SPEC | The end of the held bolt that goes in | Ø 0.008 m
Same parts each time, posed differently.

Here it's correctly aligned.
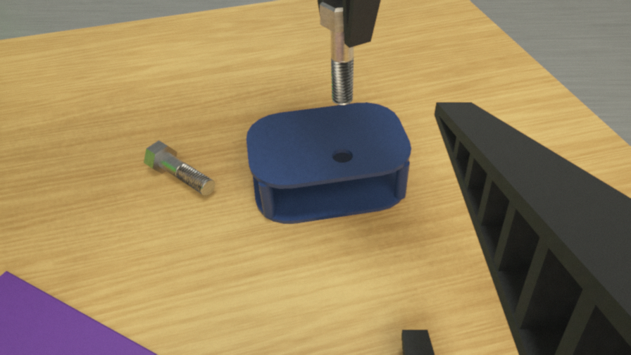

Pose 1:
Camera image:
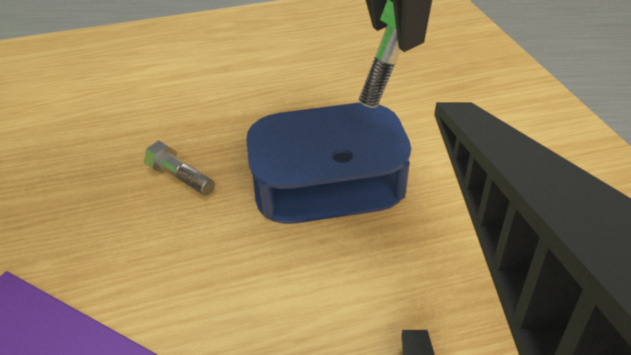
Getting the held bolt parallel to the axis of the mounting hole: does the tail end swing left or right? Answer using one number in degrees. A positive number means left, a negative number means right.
19

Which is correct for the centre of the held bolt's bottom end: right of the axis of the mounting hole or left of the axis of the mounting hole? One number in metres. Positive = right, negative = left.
0.0093

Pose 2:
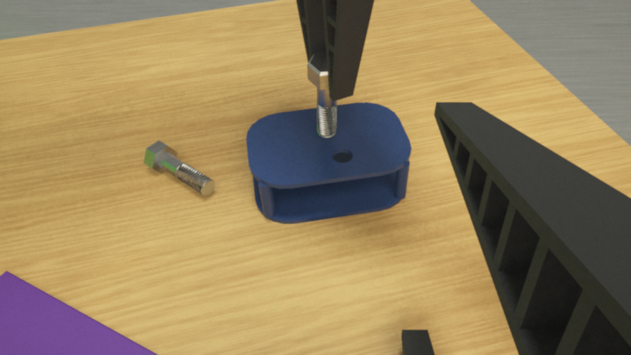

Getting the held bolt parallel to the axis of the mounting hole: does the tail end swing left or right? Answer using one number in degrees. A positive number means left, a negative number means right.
2

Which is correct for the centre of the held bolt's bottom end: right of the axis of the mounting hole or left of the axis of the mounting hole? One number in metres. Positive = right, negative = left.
-0.0063

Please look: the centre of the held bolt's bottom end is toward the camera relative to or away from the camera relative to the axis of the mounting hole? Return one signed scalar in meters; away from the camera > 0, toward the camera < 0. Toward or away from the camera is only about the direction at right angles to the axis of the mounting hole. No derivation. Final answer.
0.0110

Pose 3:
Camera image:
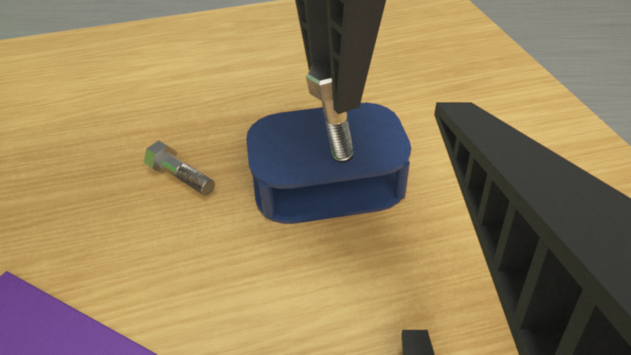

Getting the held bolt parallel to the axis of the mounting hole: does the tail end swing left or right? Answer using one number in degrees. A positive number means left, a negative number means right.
-8

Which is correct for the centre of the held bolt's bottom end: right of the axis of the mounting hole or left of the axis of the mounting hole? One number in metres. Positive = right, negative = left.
0.0002

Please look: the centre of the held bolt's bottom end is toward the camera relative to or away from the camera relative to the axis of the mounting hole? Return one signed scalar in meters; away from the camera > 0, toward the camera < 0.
-0.0108

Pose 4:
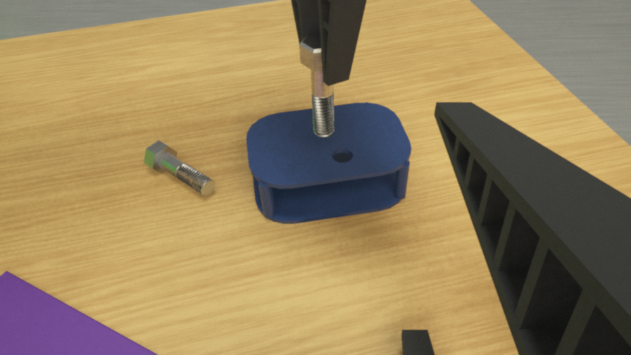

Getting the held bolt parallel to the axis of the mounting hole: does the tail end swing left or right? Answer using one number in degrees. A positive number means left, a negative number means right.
0

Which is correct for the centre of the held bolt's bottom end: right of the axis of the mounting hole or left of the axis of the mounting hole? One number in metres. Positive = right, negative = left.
-0.0071

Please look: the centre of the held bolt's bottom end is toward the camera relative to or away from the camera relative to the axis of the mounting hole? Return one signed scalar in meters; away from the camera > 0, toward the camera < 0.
-0.0034
